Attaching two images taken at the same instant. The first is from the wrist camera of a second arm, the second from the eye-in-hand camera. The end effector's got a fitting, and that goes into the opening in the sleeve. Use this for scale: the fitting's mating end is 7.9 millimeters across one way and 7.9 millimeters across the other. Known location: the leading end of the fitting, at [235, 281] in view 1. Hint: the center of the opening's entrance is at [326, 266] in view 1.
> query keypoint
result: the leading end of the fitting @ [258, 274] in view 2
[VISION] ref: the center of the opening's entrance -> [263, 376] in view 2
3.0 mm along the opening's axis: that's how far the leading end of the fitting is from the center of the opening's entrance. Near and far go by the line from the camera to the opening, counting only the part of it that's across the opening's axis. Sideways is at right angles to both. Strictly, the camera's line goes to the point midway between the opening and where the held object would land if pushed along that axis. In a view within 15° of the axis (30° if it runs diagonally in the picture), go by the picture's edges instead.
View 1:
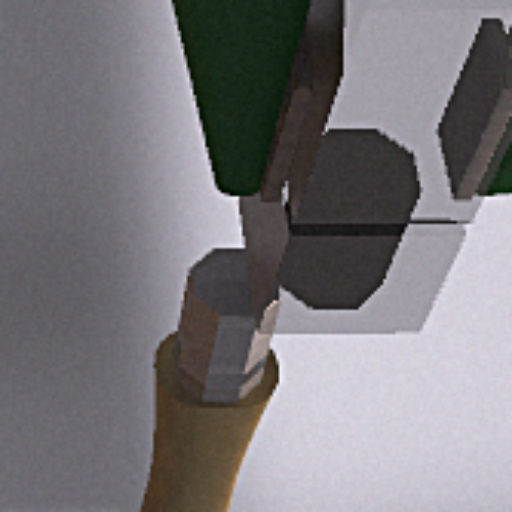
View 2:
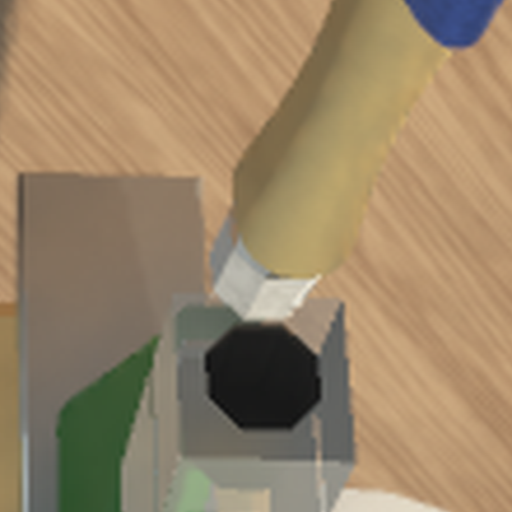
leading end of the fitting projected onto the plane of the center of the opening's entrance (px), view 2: [253, 289]
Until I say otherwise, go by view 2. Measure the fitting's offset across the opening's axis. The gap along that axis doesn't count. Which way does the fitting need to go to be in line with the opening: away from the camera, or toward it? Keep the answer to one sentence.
It needs to go toward the camera.
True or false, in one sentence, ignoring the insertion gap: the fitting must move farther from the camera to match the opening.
False, it must not move farther from the camera.
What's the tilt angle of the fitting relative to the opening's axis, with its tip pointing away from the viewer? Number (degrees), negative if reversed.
0
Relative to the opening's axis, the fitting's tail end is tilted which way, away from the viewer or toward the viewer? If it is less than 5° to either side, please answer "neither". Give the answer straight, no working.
neither
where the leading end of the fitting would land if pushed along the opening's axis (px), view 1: [241, 263]
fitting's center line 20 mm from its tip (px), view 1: [208, 402]
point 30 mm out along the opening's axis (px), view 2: [325, 217]
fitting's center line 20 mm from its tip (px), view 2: [311, 172]
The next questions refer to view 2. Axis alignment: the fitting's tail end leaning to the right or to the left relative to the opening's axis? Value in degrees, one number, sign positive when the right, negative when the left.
+3
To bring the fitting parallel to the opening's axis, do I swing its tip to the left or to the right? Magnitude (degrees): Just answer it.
3° right
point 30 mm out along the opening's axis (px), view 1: [265, 430]
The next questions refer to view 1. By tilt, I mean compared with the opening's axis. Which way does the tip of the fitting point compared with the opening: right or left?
Left
